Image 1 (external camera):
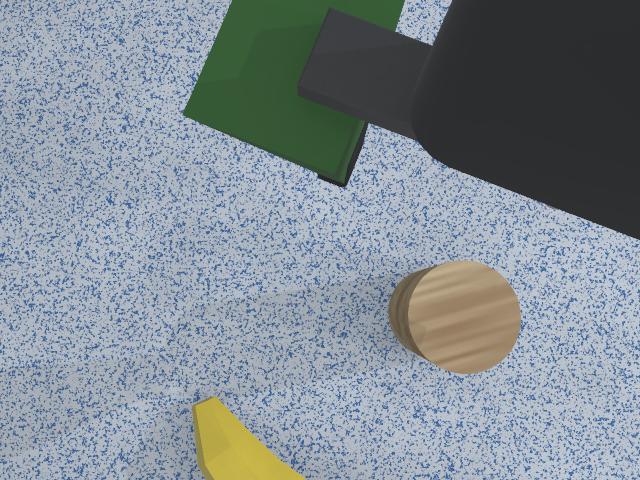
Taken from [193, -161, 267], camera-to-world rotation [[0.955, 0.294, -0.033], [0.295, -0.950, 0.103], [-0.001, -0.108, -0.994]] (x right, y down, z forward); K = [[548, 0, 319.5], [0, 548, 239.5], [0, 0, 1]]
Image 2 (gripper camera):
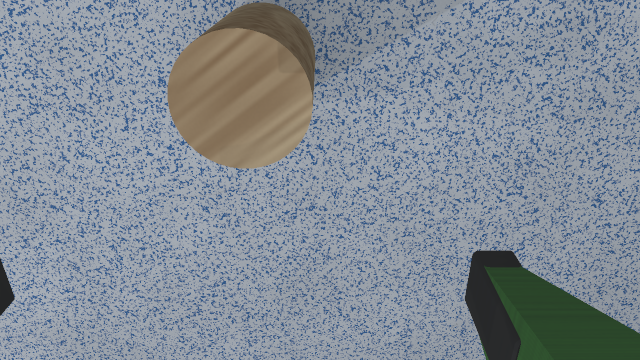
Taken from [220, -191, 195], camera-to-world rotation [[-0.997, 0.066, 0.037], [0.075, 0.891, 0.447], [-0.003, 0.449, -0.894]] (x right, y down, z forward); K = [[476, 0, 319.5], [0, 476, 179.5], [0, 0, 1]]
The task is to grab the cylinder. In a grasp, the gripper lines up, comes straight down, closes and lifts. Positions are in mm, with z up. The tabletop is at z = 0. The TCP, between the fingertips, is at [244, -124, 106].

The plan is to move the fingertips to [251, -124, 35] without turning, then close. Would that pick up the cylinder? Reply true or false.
false
